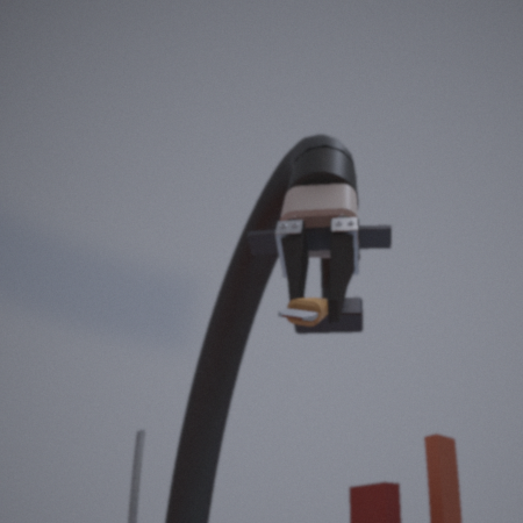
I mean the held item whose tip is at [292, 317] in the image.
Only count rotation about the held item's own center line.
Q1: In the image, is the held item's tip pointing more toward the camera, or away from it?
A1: Toward
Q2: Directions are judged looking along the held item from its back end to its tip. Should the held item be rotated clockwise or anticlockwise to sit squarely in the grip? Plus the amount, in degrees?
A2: Clockwise, 10°
